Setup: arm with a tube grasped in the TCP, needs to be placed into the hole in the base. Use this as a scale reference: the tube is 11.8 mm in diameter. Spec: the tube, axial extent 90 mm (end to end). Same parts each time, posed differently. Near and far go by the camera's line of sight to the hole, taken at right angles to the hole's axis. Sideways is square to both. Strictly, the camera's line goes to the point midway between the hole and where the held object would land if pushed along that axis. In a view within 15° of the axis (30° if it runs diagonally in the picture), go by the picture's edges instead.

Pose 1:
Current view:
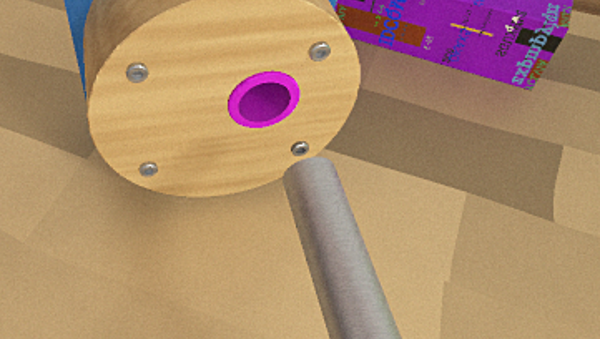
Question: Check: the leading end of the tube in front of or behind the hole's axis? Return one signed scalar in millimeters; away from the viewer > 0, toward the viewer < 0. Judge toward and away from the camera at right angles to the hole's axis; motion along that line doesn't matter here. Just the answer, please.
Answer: -4.3
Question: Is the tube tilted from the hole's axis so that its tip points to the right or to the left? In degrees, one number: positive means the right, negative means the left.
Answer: 2
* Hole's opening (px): (264, 102)
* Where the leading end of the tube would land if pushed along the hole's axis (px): (273, 86)

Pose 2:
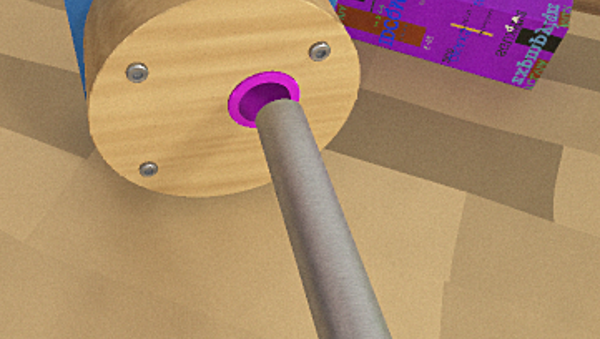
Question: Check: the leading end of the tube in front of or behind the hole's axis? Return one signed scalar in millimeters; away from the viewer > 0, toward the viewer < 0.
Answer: -5.8
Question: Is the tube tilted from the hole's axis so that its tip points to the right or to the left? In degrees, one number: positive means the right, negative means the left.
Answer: 2
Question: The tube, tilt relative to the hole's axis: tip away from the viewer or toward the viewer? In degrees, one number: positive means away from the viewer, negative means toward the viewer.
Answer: 2
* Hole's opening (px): (264, 102)
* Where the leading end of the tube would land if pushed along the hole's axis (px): (266, 84)

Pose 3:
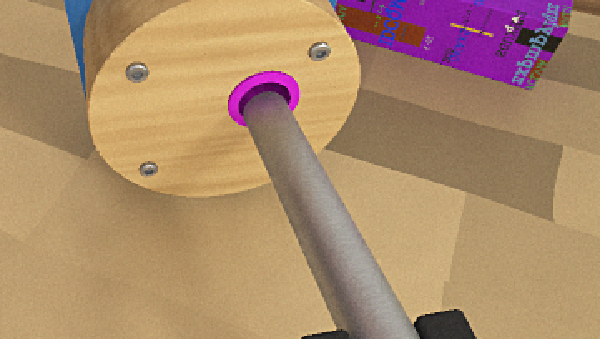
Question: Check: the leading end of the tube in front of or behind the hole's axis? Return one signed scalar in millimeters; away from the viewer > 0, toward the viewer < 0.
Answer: 1.7
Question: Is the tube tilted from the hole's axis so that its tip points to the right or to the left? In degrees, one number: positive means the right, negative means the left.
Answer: -4
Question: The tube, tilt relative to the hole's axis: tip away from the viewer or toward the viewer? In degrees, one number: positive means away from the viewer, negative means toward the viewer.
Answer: 8
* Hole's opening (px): (264, 102)
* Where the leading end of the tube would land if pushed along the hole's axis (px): (264, 108)

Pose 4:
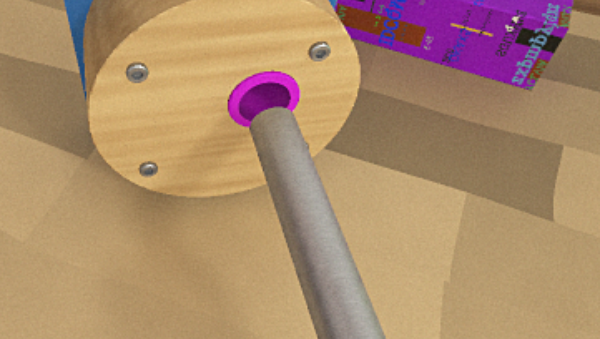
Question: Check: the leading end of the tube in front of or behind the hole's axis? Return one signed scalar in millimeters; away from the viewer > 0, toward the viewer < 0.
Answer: 0.0
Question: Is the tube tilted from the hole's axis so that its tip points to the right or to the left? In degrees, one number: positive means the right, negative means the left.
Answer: 0
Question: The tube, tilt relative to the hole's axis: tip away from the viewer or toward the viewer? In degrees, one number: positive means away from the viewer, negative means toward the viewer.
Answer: 0
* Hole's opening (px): (264, 102)
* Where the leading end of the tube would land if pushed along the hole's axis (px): (264, 102)

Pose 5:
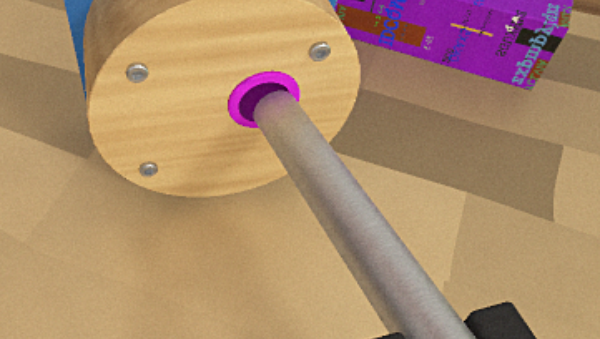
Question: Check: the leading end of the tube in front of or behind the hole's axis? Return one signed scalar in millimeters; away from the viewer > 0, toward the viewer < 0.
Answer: 2.0
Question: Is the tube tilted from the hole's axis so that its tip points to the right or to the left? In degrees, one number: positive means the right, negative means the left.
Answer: -10
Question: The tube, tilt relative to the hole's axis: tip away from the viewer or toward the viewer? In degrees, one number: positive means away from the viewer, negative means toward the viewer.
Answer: 3
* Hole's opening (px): (264, 102)
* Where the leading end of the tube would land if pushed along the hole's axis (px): (272, 105)

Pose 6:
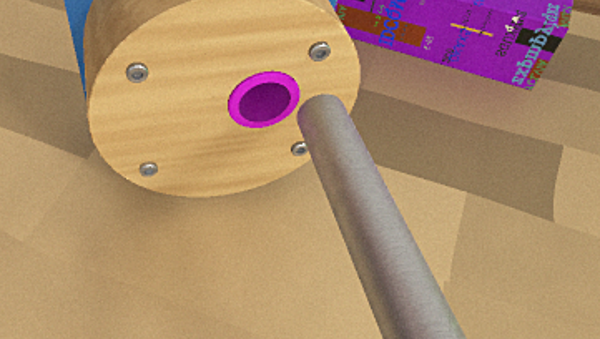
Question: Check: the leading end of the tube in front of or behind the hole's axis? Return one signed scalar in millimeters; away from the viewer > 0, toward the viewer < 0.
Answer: -0.4
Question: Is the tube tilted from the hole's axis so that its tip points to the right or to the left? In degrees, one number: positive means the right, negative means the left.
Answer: 0
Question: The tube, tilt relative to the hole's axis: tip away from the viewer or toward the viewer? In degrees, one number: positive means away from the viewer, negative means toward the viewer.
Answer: 9
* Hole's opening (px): (264, 102)
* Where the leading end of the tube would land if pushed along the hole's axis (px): (306, 83)
